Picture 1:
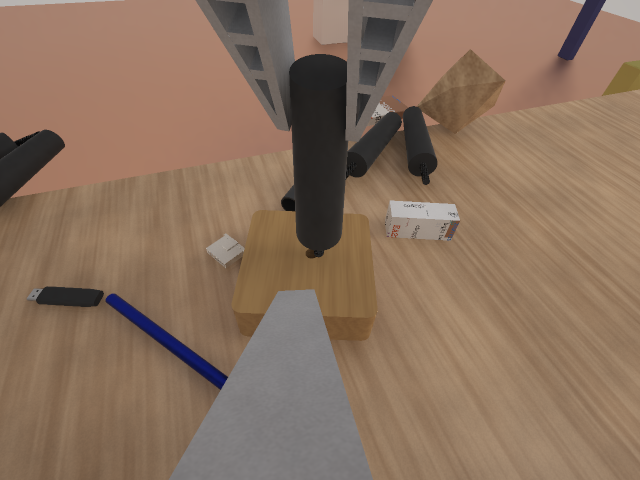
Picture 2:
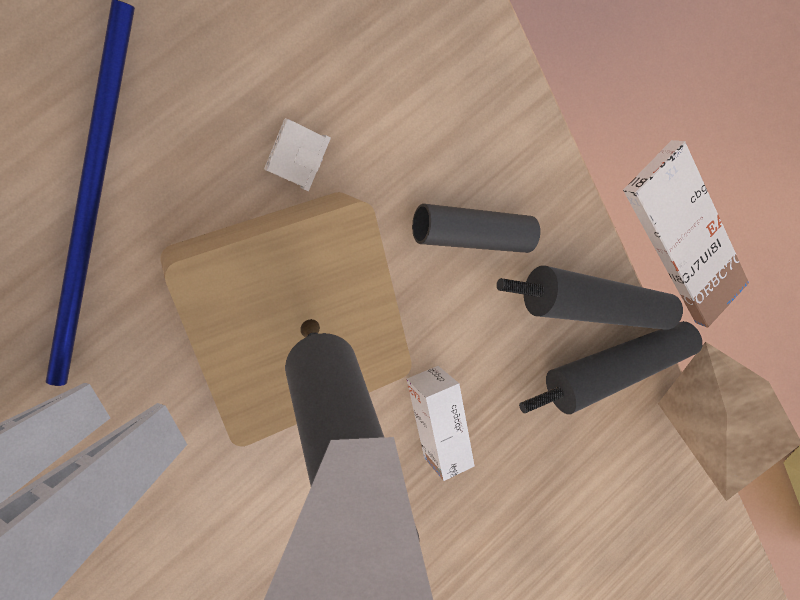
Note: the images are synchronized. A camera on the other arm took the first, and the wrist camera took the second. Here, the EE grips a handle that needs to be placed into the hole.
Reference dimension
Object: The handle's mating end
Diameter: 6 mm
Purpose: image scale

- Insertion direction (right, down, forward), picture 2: [-0.41, -0.29, 0.87]

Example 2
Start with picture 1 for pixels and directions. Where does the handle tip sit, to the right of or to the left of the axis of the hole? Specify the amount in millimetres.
4.3 mm right

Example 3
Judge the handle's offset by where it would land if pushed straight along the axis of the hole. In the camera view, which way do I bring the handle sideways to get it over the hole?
To the left
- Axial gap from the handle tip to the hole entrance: 0.6 mm
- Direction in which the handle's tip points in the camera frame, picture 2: [-0.25, -0.33, 0.91]
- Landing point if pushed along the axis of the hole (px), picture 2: x=313, y=338
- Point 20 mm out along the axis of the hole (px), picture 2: x=326, y=348
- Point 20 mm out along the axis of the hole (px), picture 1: x=311, y=230
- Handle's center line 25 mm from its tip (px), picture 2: x=322, y=368
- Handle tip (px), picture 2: x=313, y=339
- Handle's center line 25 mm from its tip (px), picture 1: x=319, y=229
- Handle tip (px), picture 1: x=318, y=253

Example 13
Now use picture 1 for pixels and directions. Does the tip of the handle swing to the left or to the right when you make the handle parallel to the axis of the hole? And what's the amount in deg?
1° left
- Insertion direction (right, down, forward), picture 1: [-0.03, 0.67, 0.74]

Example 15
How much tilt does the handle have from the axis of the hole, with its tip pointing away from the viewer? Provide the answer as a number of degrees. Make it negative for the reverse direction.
10

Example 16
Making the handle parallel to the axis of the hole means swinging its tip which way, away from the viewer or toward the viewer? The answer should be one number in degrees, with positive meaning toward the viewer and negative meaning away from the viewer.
10
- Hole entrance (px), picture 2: x=310, y=328
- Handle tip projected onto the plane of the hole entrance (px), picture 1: x=318, y=253
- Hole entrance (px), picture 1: x=311, y=253

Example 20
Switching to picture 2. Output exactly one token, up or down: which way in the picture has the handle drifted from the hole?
down

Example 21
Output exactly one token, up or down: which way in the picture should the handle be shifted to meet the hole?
up

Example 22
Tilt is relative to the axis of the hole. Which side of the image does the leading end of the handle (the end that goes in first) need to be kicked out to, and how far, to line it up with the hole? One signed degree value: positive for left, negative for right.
10°

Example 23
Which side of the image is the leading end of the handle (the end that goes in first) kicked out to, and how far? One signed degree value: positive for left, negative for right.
-10°
